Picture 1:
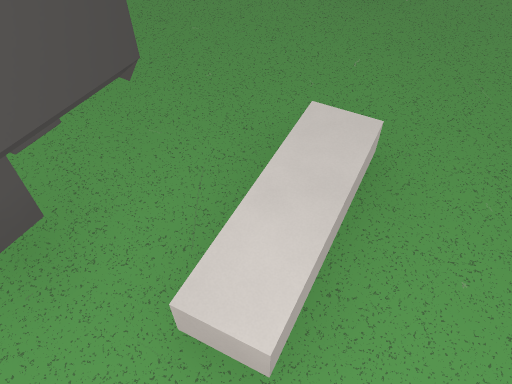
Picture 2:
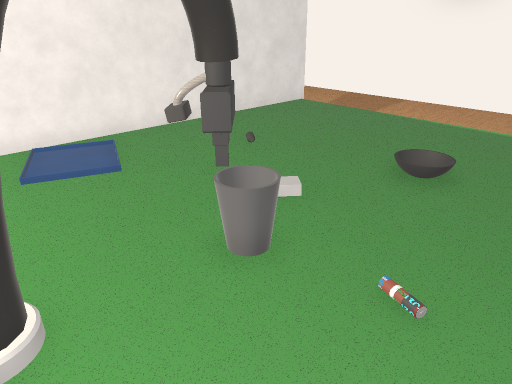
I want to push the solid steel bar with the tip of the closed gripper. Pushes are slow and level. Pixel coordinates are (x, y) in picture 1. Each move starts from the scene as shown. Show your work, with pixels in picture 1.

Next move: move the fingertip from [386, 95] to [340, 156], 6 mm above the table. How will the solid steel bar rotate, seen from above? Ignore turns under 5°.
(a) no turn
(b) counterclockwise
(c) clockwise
Center of mass: [295, 210]
Looking along the push, its line passes 1 mm left of the center of mass.
That leaves almost no lever to turn it.
Answer: a

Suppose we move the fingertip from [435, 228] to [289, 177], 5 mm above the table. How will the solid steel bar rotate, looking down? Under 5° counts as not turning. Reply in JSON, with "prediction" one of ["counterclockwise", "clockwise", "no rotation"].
Center of mass: [295, 210]
Looking along the push, its line passes 21 mm right of the center of mass.
Pushing on the right turns it counterclockwise.
Answer: {"prediction": "counterclockwise"}

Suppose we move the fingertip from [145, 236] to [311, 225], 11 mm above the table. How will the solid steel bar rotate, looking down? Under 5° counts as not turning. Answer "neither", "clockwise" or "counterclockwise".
Center of mass: [295, 210]
Looking along the push, its line passes 9 mm right of the center of mass.
Pushing on the right turns it counterclockwise.
Answer: counterclockwise
